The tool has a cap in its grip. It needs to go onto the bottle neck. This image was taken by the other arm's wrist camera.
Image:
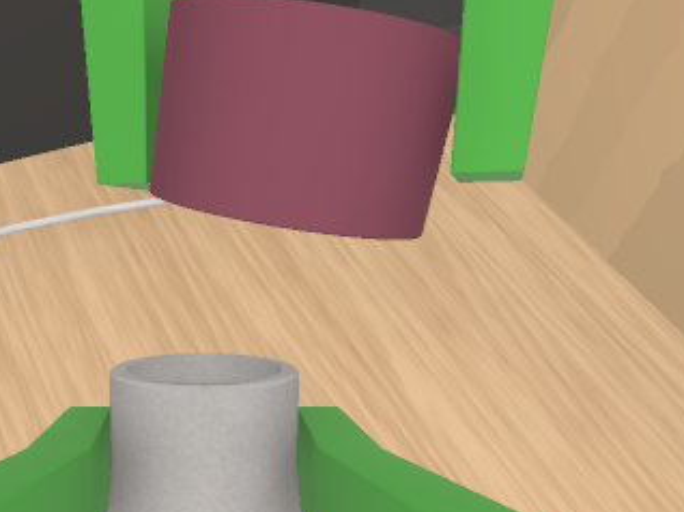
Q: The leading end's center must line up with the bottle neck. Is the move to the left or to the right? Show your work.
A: Leading end at [284, 211], bottle neck at [204, 367]
Gap along the axis ≈ 29.0 mm
Pushed straight on, it lands at [279, 393]
Its miss has a component of 75.0 px to the right
Scale that way ≈ 5.48 px/mm
Offset = 75.0 / 5.48 = 13.7 mm
=> Left
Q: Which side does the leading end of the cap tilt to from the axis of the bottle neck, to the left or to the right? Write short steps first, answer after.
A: Leading end at [284, 211]
20 mm back along its center line: [309, 71]
If it were straight, that would be at [287, 72]
The difference has a component of 20.4 px to the right
At about 6.8 px/mm, that's 20.4 / 6.8 = 3.0 mm
Its tail end leans asin(3.0 / 20) = 9° that way, so its leading end points to the left
=> Left
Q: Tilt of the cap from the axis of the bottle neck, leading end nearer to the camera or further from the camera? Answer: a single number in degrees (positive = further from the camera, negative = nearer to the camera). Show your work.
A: If it were straight, the cap would be seen about 92° from end-on
It's seen about 84° from end-on
Its tail end leans 92 - 84 = 8° nearer to the camera, so its leading end points further from the camera
=> +8
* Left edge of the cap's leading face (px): [150, 190]
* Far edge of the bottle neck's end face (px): [208, 353]
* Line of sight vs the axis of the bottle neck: 80 deg
